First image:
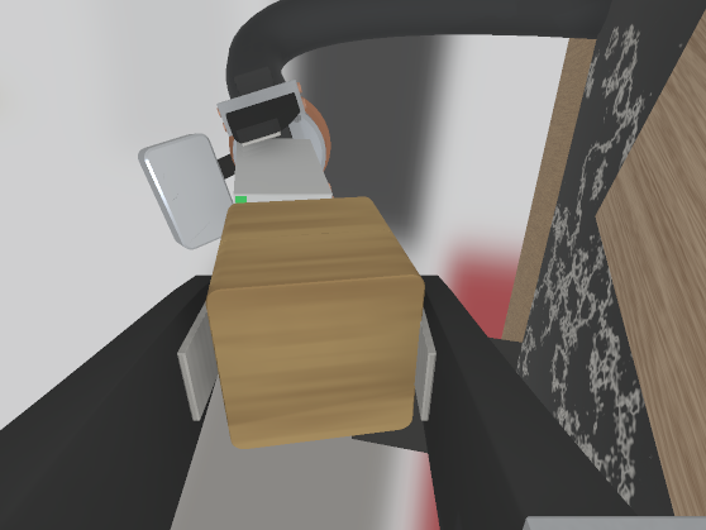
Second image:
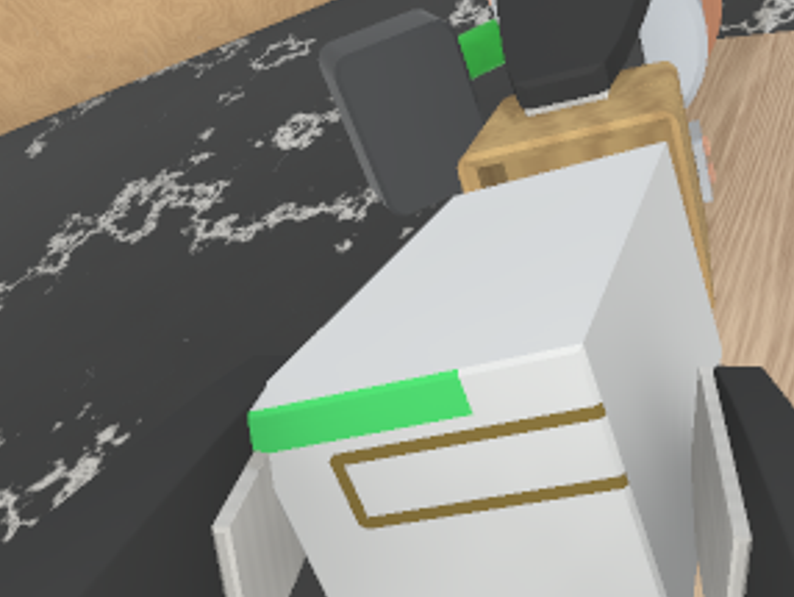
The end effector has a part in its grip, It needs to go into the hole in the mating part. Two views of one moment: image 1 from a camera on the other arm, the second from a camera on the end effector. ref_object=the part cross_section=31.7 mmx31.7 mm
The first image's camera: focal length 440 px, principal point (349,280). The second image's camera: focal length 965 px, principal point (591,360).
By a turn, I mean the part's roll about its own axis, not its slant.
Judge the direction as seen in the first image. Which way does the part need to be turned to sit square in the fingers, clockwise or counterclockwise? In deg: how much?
Counterclockwise, 18°

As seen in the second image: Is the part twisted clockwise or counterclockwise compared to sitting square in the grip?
Counterclockwise

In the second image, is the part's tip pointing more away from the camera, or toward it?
Away

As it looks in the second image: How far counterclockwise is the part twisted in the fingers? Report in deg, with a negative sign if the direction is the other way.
+18

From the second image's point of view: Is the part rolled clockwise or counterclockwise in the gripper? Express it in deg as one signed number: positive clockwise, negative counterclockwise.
-18
